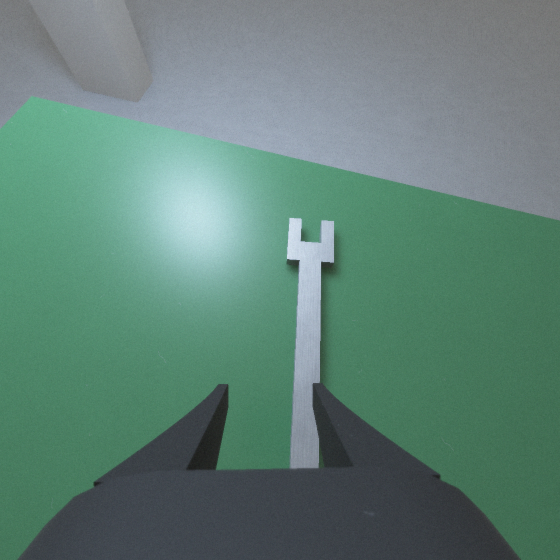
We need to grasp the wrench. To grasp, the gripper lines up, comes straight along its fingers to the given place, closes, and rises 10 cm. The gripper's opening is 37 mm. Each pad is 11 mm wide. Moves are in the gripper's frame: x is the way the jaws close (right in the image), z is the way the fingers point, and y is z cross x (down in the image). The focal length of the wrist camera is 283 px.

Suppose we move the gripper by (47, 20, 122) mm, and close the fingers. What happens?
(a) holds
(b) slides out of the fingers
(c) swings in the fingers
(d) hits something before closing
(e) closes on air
e

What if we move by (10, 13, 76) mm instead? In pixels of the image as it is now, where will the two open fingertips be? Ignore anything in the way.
(258, 355) and (310, 354)

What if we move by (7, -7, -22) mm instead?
(237, 408) and (339, 406)

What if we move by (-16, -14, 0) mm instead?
(189, 364) and (275, 364)

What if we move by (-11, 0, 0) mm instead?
(203, 394) and (288, 393)

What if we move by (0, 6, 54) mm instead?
(241, 358) and (299, 358)

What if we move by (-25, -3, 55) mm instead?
(201, 344) and (261, 343)

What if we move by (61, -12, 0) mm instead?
(366, 367) and (449, 366)

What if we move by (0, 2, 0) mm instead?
(228, 399) and (312, 398)
